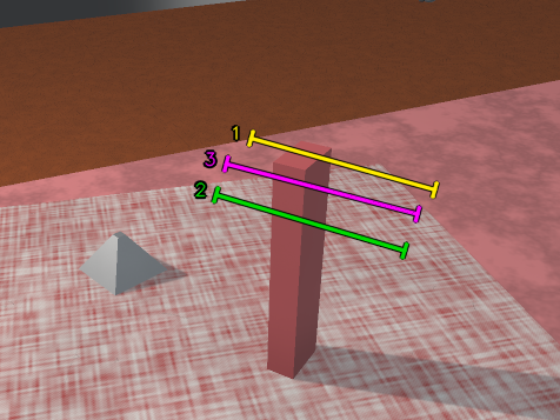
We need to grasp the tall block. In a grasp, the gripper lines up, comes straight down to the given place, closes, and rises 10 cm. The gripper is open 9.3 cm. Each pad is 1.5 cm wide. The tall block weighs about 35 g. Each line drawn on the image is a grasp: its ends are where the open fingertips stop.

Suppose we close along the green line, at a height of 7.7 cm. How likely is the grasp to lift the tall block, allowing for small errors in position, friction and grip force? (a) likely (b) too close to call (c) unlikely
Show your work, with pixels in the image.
Open fingertips: (216, 194) and (404, 250)
Way in: clear.
The fingers overlap it by 3.4 cm from their tips.
Width at the pads: 1.3 cm
Once gripped, the pads press on it head-on.
Weight: about 35 g
Center of mass: (296, 267), 0.7 cm horizontally from the middle of where it's gripped
The pads can hold that.
Answer: a
